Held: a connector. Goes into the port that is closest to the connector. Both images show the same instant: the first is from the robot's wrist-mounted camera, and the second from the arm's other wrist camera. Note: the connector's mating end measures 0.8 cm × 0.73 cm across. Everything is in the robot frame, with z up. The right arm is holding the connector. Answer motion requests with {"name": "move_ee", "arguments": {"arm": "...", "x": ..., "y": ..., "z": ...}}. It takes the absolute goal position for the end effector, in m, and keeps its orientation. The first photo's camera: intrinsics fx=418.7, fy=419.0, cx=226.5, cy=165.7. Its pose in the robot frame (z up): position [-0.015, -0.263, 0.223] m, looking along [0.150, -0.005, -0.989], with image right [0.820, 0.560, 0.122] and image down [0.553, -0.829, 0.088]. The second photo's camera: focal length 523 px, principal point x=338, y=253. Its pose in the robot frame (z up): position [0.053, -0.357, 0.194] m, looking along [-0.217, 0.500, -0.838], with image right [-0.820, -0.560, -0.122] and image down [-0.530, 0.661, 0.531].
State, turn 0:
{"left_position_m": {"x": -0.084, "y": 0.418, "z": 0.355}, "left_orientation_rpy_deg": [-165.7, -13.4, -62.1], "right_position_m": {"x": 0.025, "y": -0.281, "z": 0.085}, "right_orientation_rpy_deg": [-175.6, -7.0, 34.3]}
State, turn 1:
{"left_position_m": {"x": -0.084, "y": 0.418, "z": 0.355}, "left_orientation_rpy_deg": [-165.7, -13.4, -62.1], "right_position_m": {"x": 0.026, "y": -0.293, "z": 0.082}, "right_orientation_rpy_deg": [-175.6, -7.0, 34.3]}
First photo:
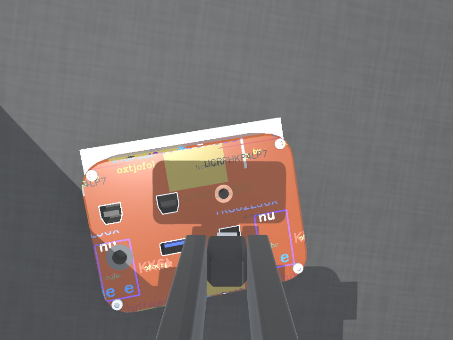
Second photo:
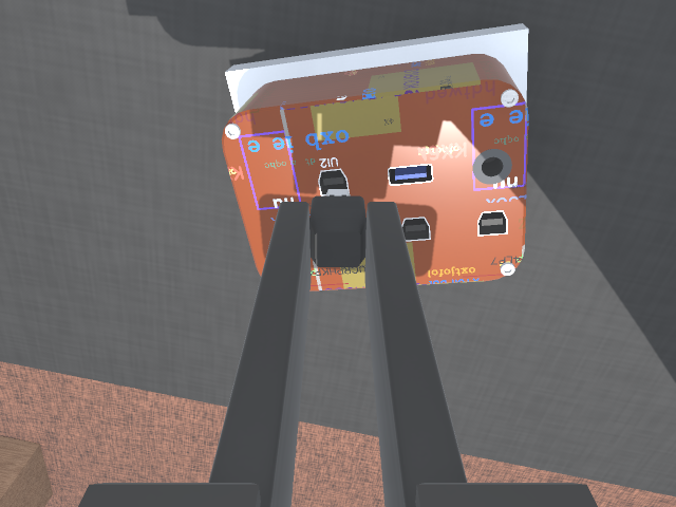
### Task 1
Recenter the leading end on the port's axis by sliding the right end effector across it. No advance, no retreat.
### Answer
{"name": "move_ee", "arguments": {"arm": "right", "x": 0.029, "y": -0.292, "z": 0.082}}
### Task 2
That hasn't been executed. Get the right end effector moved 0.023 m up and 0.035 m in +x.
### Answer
{"name": "move_ee", "arguments": {"arm": "right", "x": 0.061, "y": -0.293, "z": 0.105}}
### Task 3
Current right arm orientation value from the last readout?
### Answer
[-175.6, -7.0, 34.3]
